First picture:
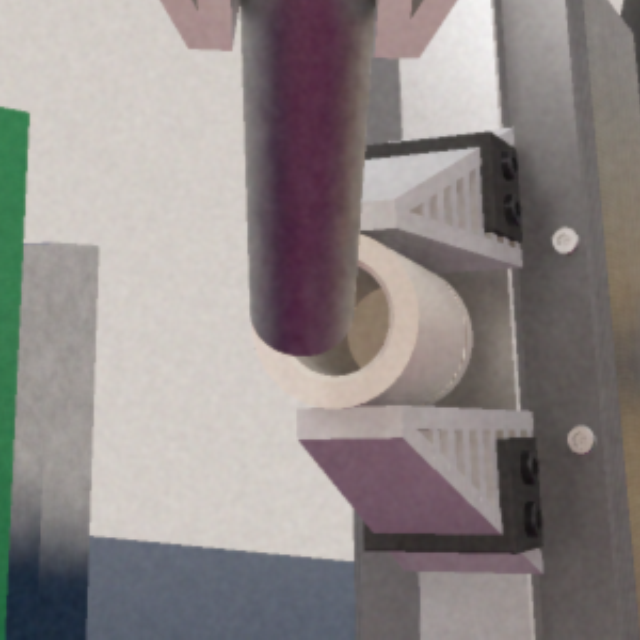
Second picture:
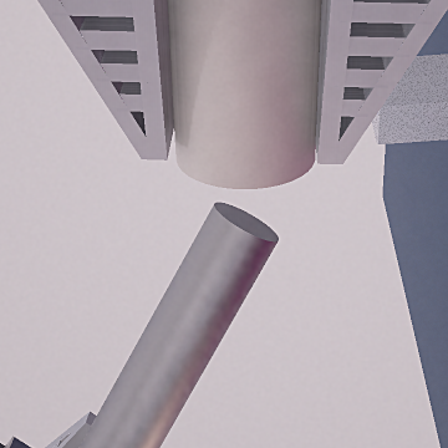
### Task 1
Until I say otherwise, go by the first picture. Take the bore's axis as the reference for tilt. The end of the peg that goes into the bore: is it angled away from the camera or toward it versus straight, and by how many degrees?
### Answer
Away from the camera, 8°

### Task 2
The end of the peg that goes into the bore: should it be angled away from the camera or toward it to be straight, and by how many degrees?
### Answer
Toward the camera, 8°

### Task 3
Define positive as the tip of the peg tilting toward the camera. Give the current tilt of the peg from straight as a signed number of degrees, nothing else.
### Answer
-8

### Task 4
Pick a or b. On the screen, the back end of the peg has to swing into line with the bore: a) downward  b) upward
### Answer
a

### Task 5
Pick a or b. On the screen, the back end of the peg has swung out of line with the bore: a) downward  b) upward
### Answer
b
